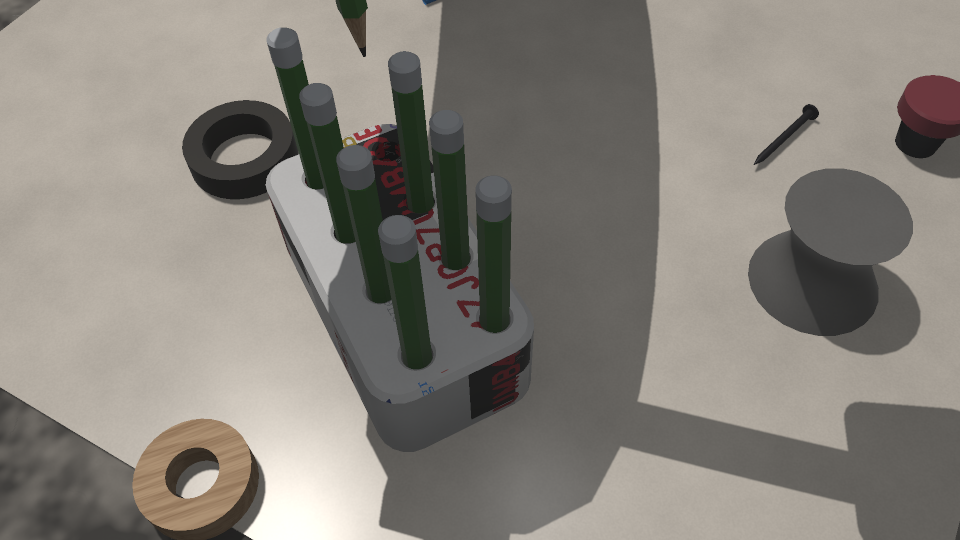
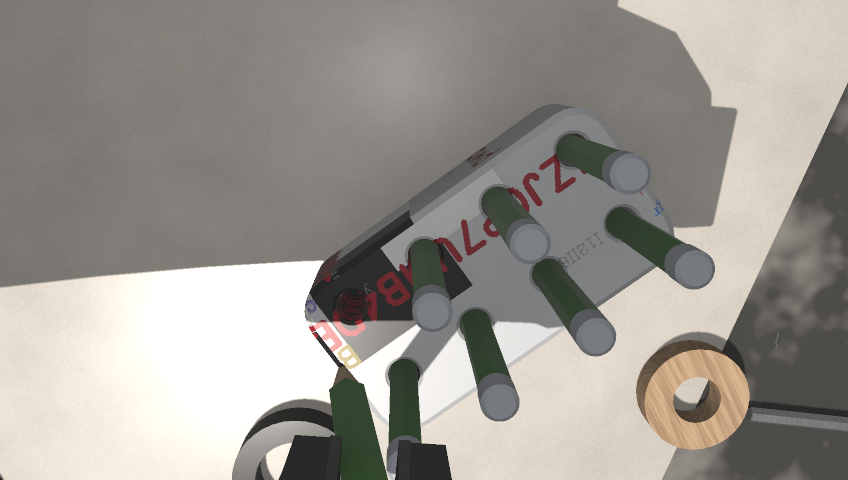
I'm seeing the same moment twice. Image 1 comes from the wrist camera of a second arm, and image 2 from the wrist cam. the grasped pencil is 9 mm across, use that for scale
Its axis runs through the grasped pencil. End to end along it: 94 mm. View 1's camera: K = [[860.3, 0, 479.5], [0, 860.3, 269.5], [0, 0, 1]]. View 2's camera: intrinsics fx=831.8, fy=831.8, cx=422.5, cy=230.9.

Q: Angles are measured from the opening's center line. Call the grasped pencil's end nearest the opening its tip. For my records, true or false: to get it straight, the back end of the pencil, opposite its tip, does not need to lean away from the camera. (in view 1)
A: False

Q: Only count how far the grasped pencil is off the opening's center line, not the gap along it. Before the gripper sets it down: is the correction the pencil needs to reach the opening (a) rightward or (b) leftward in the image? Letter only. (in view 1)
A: a

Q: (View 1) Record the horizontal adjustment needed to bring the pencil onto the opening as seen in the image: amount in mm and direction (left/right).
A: 3 mm right

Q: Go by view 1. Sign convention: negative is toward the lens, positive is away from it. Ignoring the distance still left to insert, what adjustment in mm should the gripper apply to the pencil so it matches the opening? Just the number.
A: -1

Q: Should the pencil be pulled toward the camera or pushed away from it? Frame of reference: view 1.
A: pulled

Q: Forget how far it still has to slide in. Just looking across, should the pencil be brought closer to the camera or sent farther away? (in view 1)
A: closer

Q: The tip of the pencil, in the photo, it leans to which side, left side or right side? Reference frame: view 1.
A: right

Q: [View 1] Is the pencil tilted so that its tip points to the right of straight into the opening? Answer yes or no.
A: yes

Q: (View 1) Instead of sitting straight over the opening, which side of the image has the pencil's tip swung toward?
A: Right
